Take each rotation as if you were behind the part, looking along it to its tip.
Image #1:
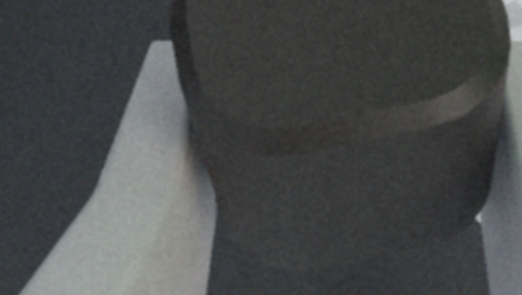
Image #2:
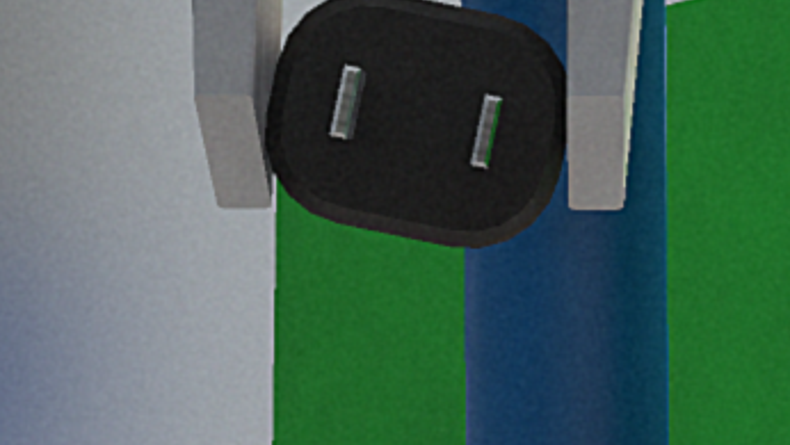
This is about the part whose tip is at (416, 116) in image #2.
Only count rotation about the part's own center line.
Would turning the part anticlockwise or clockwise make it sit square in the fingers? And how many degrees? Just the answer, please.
clockwise, 11.7°
